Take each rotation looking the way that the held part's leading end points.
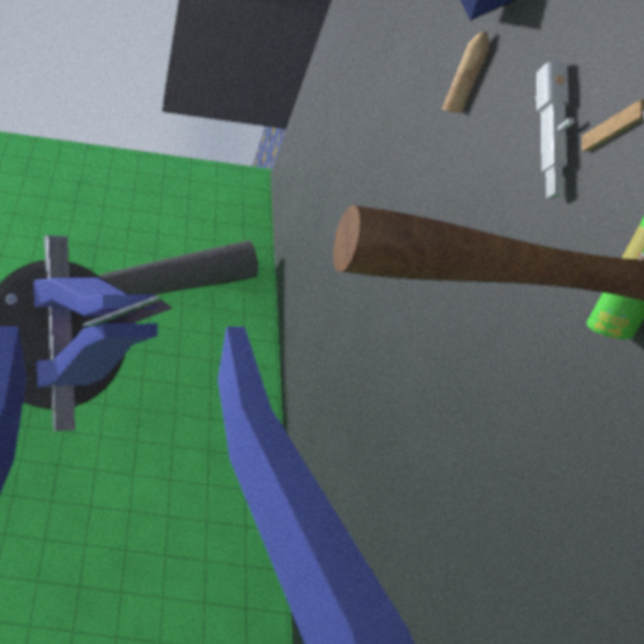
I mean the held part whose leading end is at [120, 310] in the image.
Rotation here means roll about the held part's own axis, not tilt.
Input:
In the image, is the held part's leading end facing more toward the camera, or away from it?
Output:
Toward
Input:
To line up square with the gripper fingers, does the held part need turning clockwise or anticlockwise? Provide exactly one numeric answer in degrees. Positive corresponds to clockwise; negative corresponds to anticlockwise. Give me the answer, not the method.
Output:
-17.6
